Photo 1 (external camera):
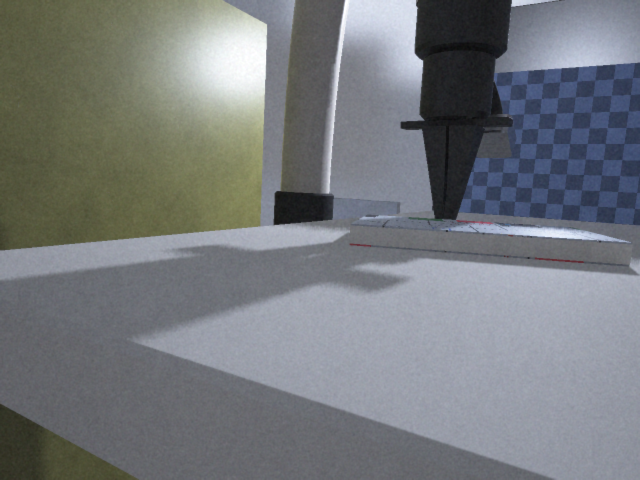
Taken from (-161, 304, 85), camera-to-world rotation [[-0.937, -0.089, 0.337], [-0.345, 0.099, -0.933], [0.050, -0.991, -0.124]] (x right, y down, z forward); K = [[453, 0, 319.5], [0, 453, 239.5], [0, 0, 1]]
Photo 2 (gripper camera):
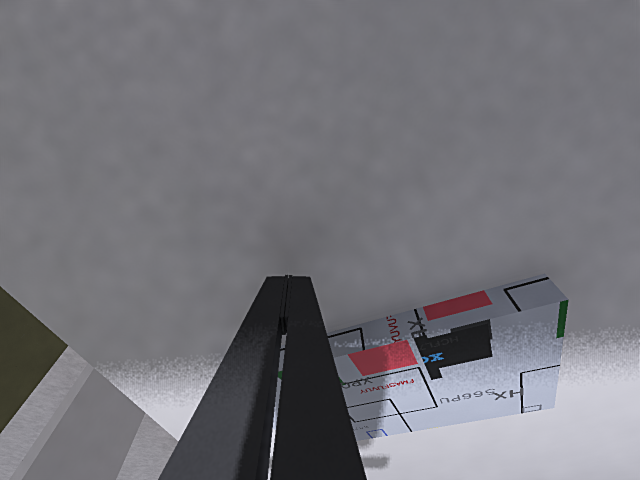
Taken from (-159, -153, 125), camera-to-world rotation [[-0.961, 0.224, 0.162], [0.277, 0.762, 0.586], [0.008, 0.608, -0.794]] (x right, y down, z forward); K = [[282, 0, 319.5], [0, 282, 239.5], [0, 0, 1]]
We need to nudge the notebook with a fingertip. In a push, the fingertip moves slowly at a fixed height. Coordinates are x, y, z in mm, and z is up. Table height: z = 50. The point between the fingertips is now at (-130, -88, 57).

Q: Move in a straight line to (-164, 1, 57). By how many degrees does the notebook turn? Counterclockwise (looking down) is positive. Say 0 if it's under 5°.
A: -21

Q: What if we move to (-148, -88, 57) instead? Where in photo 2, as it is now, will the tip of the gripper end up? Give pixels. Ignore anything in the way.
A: (338, 272)

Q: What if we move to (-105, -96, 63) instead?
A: (204, 293)

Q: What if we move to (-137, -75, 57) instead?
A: (318, 303)

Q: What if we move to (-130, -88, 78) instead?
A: (283, 336)

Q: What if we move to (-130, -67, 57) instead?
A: (307, 320)
